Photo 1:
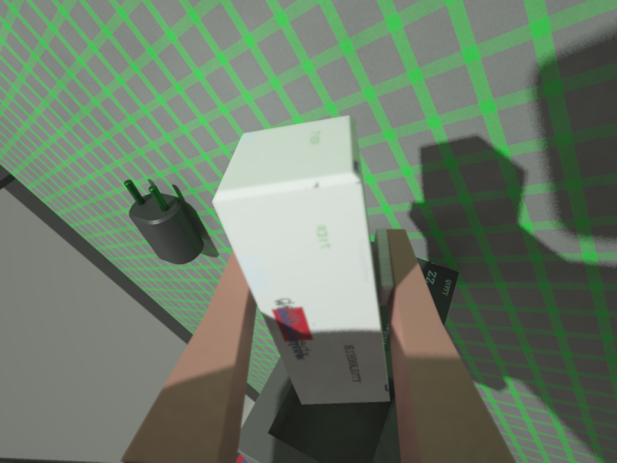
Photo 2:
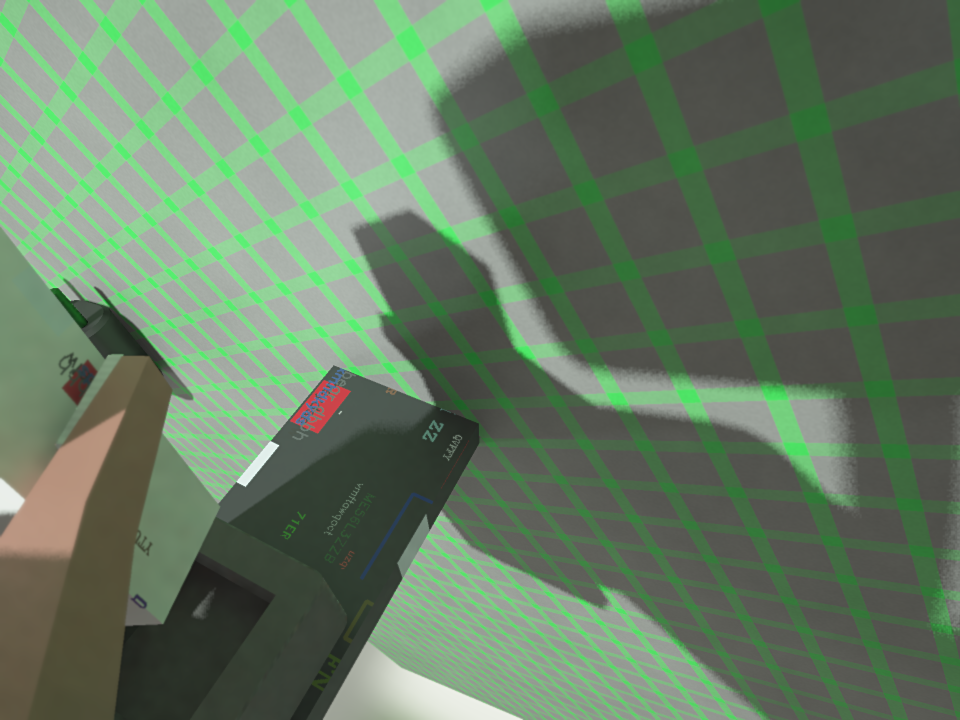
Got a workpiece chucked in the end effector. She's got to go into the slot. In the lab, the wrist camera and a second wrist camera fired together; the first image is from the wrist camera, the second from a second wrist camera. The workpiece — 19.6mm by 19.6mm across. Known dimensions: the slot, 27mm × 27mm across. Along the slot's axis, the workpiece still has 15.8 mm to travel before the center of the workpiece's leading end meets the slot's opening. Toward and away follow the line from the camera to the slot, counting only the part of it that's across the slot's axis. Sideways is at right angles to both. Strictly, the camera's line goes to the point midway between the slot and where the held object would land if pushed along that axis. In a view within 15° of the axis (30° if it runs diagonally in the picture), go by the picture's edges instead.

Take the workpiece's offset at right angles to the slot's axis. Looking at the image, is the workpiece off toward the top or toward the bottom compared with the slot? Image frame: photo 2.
It's off toward the top of the image.
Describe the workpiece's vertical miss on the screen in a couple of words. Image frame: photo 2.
Too far up
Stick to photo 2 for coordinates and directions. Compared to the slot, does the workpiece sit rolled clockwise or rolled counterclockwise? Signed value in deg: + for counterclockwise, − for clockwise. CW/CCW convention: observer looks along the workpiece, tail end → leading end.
+24
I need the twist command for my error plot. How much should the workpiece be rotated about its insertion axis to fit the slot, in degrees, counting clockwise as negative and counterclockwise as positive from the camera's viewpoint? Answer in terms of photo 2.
-24°
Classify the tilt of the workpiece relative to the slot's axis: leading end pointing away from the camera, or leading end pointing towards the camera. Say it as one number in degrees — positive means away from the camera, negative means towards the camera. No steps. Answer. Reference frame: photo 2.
-15
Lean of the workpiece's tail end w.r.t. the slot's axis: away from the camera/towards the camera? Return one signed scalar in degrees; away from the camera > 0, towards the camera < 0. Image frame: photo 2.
+15
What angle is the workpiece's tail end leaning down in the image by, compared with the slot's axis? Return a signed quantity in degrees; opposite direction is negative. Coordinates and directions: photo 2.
-5
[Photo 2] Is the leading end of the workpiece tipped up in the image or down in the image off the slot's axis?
Down
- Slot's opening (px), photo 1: [336, 406]
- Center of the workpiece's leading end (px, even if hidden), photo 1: [344, 364]
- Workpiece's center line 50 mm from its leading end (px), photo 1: [301, 194]
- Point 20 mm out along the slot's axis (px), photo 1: [340, 382]
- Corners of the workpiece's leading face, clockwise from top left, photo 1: [311, 335], [379, 331], [385, 399], [306, 402]
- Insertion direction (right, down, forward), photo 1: [0.02, 0.64, 0.77]
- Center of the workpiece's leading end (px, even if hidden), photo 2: [140, 566]
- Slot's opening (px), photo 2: [162, 632]
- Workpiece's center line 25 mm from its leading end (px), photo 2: [32, 462]
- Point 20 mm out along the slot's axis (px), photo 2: [102, 594]
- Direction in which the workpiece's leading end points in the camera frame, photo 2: [0.20, 0.76, 0.62]
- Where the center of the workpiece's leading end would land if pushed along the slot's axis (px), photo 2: [182, 599]
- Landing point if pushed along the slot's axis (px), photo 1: [341, 385]
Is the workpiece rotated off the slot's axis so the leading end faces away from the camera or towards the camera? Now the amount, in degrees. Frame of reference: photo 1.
Towards, 9°
